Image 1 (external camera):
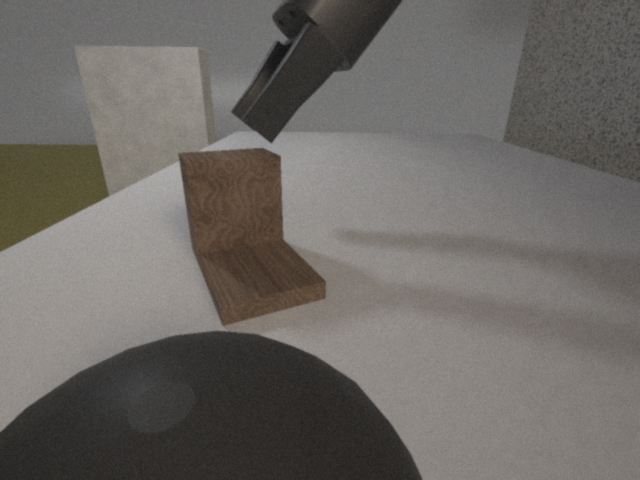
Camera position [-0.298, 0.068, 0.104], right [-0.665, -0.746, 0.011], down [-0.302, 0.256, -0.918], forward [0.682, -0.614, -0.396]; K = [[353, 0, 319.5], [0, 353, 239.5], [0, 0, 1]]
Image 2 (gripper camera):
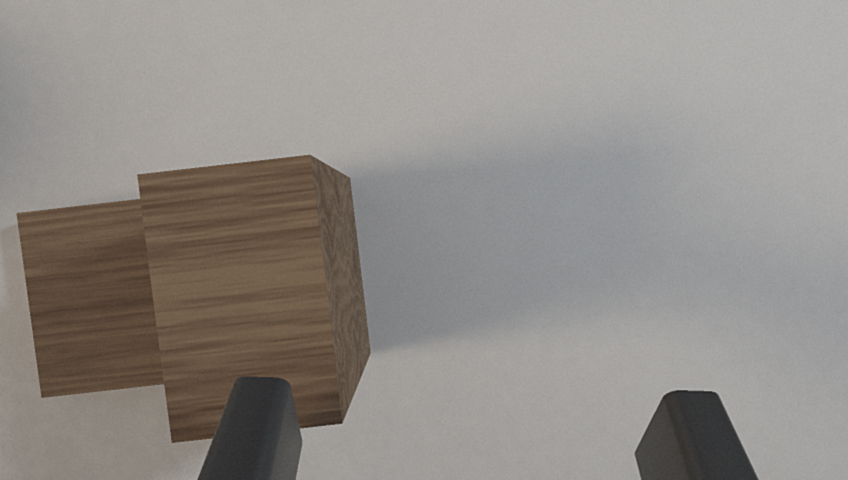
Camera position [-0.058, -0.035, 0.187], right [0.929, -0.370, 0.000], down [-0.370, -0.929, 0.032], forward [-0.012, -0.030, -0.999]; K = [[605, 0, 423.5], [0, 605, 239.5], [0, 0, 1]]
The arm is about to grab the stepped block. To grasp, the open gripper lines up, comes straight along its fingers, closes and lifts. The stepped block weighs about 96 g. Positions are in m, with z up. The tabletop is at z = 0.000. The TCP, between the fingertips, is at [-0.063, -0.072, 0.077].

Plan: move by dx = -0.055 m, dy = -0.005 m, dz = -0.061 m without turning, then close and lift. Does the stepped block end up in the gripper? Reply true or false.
false

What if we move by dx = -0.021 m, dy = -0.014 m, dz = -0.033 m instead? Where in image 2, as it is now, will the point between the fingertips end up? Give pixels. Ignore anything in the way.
[401, 460]

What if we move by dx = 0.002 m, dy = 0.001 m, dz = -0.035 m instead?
[465, 367]

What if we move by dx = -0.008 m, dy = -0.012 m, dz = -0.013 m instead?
[452, 469]

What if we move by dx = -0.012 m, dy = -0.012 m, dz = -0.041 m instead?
[433, 426]

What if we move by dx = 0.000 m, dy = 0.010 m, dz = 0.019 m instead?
[459, 404]

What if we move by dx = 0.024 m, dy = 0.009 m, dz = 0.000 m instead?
[578, 327]

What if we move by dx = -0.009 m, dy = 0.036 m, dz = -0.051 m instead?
[374, 245]
